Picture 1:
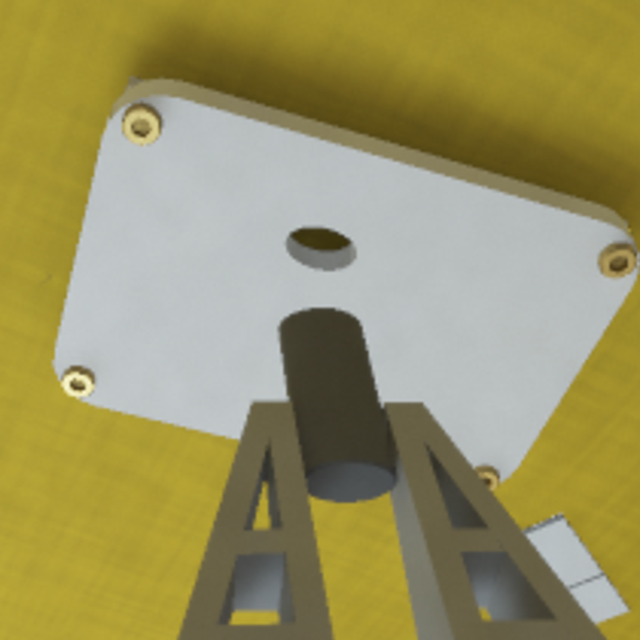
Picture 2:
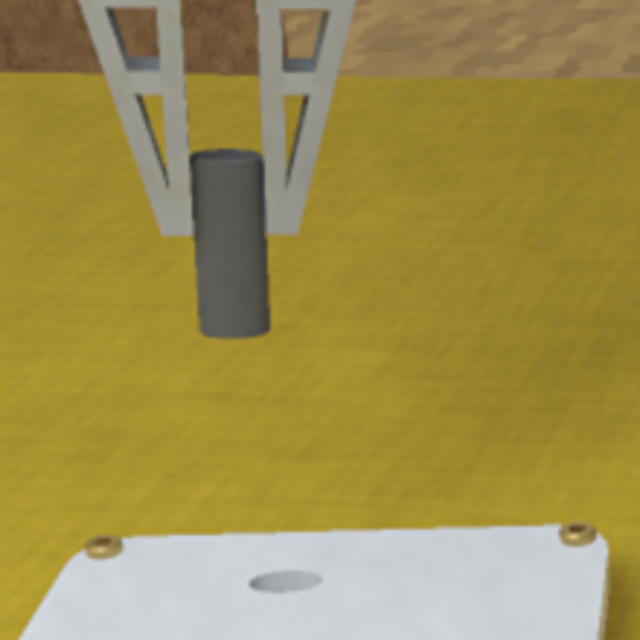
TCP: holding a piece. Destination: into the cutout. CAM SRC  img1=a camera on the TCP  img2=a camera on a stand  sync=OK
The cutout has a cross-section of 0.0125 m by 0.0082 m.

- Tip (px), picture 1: [319, 327]
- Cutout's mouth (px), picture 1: [321, 249]
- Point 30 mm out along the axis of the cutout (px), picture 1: [326, 355]
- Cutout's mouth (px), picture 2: [285, 581]
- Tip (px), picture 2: [235, 332]
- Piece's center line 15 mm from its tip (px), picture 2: [230, 244]
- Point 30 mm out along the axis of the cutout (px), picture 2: [262, 417]
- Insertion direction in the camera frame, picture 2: [0.03, 0.89, 0.45]
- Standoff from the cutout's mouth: 40.5 mm
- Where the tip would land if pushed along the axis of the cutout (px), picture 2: [267, 551]
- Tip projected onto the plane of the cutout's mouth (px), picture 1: [313, 181]

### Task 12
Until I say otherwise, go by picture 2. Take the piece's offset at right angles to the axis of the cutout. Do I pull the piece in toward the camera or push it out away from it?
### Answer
Pull it in toward the camera, 12.5 mm.

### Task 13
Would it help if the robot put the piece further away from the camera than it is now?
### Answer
No

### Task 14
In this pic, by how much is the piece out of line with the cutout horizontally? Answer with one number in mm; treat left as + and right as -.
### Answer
+2.3 mm

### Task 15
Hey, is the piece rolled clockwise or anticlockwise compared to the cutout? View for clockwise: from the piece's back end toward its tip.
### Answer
Anticlockwise

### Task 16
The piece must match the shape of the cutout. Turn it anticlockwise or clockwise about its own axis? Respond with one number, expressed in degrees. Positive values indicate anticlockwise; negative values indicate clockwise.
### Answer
-13

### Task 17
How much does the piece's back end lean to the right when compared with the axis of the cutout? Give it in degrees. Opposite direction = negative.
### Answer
5
